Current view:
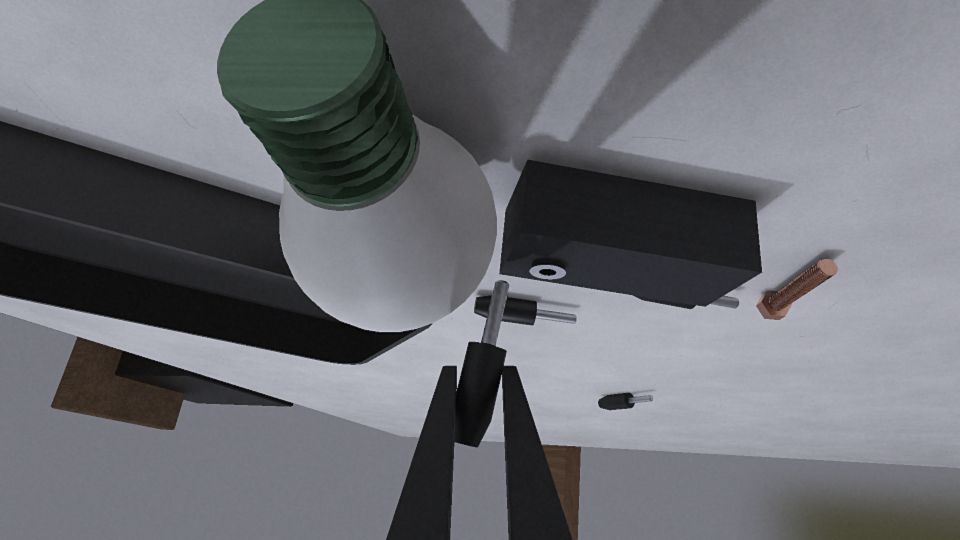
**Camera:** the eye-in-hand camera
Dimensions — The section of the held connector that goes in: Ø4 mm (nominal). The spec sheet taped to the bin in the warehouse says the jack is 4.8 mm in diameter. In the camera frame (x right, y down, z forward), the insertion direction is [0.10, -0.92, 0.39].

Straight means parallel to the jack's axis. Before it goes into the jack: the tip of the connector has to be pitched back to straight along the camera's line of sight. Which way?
Away from the lens

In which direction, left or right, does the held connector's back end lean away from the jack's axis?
Left

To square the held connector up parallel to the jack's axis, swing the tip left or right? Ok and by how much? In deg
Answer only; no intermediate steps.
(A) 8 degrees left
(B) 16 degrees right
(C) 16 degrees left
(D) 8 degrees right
A

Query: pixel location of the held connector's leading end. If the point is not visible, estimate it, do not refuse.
(502, 281)

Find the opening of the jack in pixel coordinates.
(547, 272)

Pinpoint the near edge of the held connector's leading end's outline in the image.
(502, 280)

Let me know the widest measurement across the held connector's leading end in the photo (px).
10 px

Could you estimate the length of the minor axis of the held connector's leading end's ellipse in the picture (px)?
3 px

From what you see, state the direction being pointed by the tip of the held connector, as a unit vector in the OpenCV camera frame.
[0.23, -0.94, 0.25]

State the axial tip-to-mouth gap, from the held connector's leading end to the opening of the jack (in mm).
3.8 mm

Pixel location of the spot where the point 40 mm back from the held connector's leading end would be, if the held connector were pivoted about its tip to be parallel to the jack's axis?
(488, 434)

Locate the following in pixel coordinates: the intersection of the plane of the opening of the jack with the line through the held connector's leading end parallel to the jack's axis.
(504, 268)
